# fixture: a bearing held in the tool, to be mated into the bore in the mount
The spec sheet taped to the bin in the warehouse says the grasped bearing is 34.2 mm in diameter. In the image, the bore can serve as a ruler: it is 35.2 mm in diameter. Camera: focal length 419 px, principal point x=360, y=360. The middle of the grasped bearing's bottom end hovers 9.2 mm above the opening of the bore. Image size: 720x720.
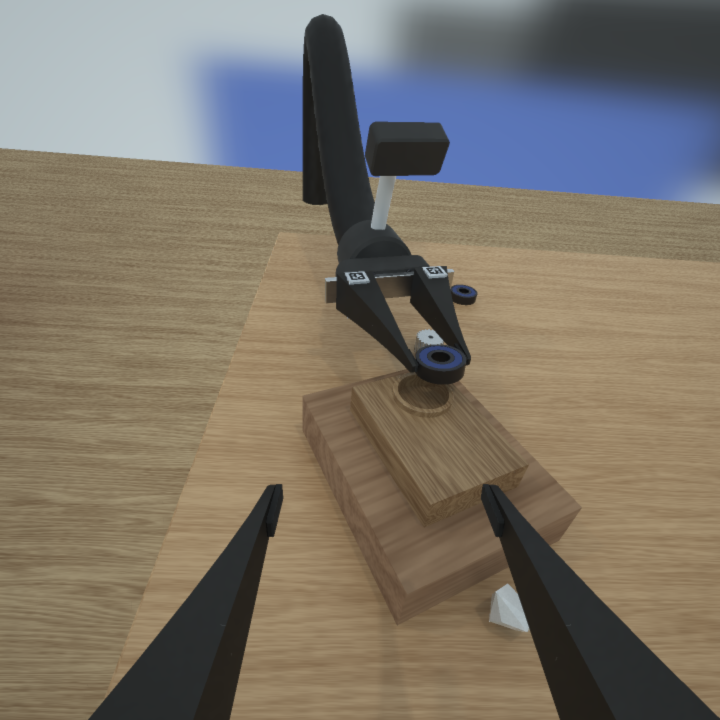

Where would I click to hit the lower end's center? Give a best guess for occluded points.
x=439, y=370

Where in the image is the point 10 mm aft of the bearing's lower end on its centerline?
x=440, y=357

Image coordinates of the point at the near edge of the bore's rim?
x=419, y=407

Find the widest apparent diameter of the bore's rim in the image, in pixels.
52 px

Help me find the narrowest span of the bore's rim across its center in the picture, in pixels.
33 px

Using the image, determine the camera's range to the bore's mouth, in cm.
29.0 cm

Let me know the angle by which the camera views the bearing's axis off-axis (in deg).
57°

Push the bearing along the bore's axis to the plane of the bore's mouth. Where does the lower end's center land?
x=436, y=380

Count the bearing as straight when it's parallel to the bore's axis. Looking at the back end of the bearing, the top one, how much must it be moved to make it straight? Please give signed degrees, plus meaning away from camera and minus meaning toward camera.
-4°

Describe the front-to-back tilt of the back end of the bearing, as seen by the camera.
Leaning away from the camera

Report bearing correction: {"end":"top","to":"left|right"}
{"end":"top","to":"right"}

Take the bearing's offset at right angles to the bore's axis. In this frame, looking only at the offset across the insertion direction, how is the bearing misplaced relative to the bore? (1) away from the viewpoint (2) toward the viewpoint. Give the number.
1

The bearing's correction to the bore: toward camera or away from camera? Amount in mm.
Toward camera, 15 mm.
